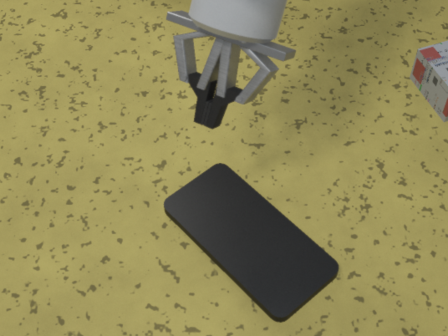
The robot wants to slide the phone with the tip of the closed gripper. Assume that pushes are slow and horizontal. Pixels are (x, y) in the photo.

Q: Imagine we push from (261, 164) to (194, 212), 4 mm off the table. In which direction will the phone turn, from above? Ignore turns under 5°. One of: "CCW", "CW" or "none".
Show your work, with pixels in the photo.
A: In the photo, it goes mostly left.
The center of mass is at (247, 236).
The push's line passes above the center of mass.
Pushing left, above the center of mass, turns it counterclockwise.
Answer: CCW
